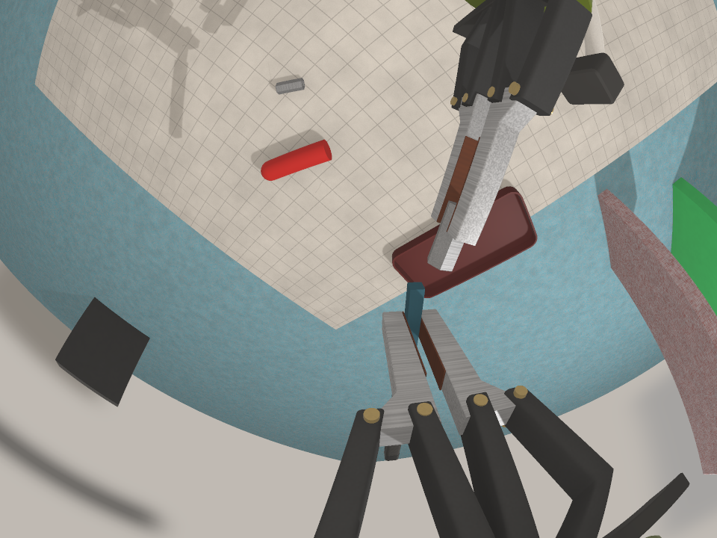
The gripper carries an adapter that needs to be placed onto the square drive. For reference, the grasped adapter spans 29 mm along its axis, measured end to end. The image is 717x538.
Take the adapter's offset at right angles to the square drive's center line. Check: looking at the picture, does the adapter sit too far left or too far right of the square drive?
Too far right

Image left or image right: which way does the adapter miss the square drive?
Image right

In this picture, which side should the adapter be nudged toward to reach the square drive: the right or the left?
It should be nudged toward the left.

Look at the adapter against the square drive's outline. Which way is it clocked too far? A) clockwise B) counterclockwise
B

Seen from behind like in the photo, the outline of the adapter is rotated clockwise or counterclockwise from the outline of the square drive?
counterclockwise

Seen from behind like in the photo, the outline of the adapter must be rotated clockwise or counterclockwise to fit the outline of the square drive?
clockwise

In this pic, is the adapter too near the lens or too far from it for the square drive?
Too far

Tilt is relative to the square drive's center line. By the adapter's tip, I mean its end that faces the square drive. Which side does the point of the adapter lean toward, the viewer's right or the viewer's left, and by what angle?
The viewer's left, 15°
